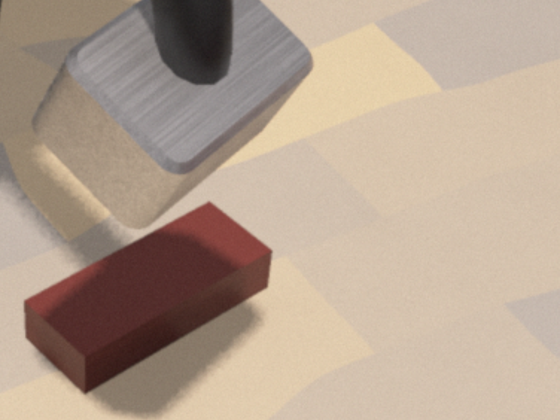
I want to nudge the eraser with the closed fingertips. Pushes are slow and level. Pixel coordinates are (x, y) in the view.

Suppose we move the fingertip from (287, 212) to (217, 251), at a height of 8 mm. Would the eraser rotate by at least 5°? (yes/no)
no
